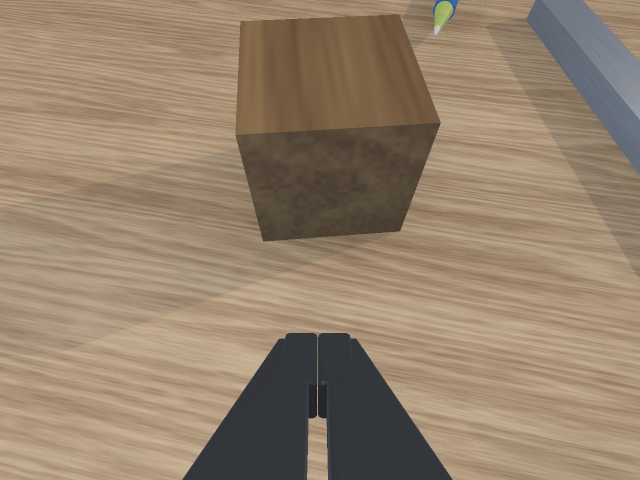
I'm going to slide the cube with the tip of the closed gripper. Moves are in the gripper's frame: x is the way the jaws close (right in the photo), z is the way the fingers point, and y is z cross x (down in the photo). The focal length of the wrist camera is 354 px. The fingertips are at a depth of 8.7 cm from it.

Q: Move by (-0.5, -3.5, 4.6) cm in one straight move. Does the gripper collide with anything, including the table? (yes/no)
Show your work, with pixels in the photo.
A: Path of the gripper's tip: (317, 348) to (301, 170)
Height above the table: 3.4 cm to 3.4 cm
After 4.9 cm, a finger hits the cube at (282, 177).
Answer: yes

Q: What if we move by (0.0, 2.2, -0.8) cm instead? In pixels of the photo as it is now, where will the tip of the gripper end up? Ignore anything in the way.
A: (317, 441)

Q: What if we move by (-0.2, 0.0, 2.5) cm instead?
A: (310, 296)

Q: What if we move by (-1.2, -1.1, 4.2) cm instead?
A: (281, 241)
